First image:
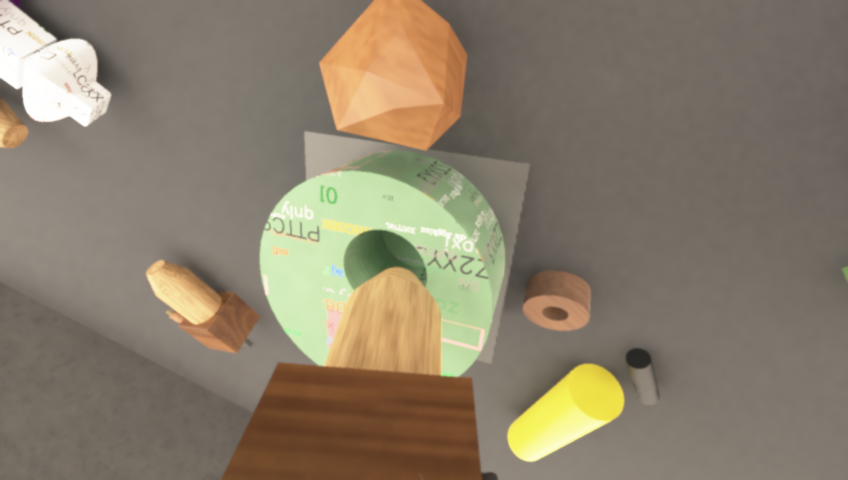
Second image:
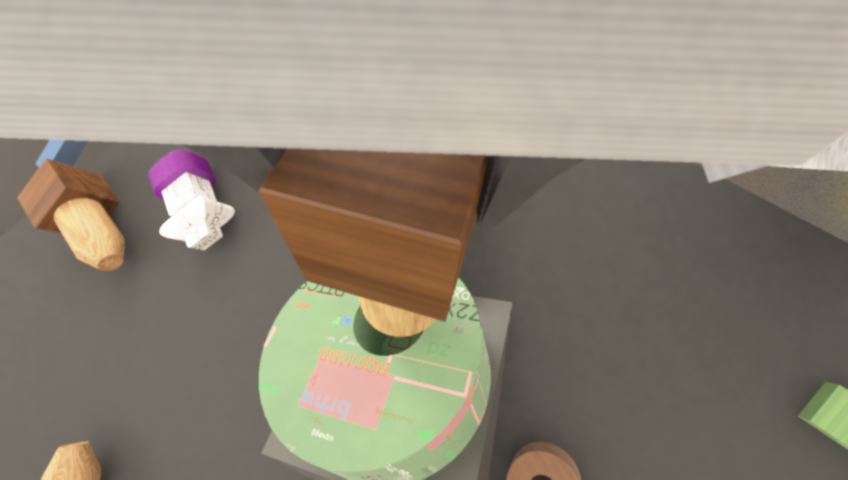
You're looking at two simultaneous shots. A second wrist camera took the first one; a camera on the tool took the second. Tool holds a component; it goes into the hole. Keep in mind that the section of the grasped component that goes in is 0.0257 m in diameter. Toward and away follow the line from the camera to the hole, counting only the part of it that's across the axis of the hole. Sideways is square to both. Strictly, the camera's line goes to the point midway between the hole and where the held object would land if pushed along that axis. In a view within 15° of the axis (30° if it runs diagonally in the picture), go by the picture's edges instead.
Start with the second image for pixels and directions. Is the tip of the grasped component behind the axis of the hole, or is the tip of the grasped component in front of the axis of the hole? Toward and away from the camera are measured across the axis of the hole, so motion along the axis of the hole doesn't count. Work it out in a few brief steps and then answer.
The second image: tip at x=402, y=314, hole at x=389, y=318
The first image: tip at x=397, y=286, hole at x=384, y=271
Let g be the gap along the axis, d the offset away from the second image's camera, and s the offset to the right in the second image
s ≈ 4.8 mm
In the second image it looks -1.0 mm out along the axis: 0.53 g + 0.85 d - 0.03 s = -1.0
In the first image it looks 0.7 mm out along the axis: 0.58 g - 0.15 d - 0.8 s = 0.7
Solving: g = 6.5 mm, d = -5.1 mm
=> in front
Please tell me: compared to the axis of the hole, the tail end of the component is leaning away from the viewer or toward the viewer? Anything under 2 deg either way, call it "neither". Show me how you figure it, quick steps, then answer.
Tip at x=402, y=314
50 mm back along its center line: x=397, y=239
If it were straight, that would be at x=351, y=221
The difference has a component of 33.5 px toward the viewer
At about 2.94 px/mm, that's 33.5 / 2.94 = 11.4 mm
Its tail end leans asin(11.4 / 50) = 13° that way, so its tip points away from the viewer
=> toward
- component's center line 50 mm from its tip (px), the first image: x=373, y=436
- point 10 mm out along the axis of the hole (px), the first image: x=371, y=286
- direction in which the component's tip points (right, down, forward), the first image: [0.04, -0.46, 0.89]
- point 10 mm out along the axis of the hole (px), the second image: x=381, y=305
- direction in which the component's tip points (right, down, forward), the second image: [-0.02, 0.51, 0.86]
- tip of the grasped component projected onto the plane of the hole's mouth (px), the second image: x=407, y=322
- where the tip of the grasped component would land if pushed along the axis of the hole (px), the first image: x=405, y=276
